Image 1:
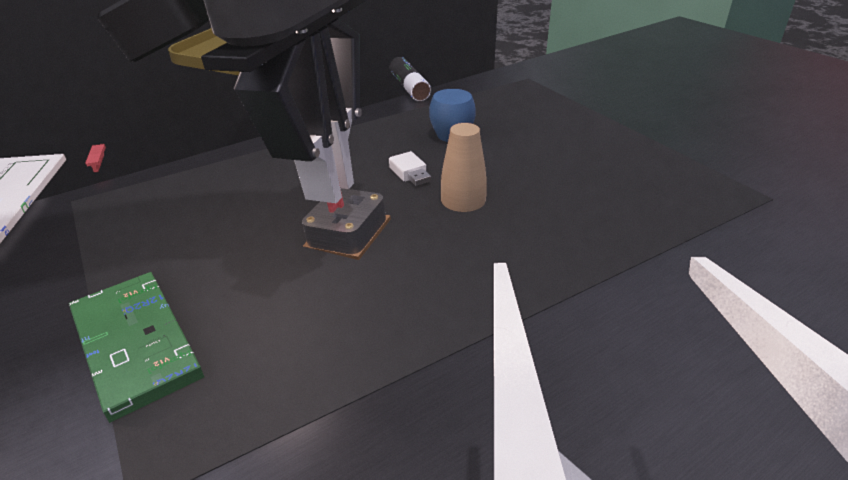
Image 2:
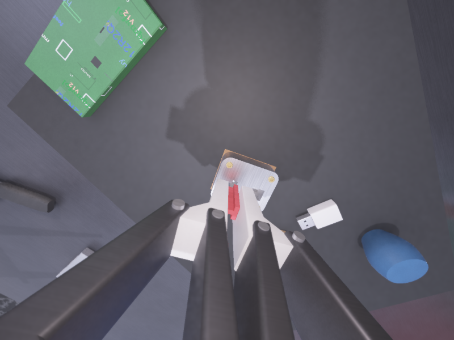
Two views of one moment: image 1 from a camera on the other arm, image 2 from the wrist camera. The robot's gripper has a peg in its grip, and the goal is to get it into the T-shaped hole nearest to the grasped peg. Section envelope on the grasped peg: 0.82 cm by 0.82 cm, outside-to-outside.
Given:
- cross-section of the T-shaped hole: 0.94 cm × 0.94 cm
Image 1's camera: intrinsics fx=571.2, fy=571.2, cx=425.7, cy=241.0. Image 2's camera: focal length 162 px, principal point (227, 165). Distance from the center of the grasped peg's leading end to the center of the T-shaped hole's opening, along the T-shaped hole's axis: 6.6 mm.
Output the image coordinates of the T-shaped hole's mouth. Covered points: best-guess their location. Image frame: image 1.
(338, 218)

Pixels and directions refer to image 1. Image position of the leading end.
(334, 208)

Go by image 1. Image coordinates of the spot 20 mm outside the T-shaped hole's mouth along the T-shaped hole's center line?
(331, 189)

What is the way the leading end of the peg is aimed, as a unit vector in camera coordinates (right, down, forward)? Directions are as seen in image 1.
[0.10, 0.81, 0.58]

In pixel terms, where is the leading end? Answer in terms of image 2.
(230, 188)

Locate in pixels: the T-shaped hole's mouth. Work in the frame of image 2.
(229, 185)

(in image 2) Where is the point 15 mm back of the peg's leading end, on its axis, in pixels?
(230, 199)

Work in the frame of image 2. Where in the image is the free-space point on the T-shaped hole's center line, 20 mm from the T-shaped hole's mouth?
(229, 200)

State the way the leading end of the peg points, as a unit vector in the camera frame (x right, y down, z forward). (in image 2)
[0.02, -0.32, 0.95]

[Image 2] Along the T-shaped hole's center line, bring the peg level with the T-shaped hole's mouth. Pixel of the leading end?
(230, 184)

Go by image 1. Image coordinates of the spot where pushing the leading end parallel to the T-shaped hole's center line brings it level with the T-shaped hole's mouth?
(336, 218)

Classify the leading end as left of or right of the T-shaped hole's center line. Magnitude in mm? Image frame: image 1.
Left, 0.8 mm

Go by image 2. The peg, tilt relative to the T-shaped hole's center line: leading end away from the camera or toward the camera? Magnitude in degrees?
Away, 1 degree
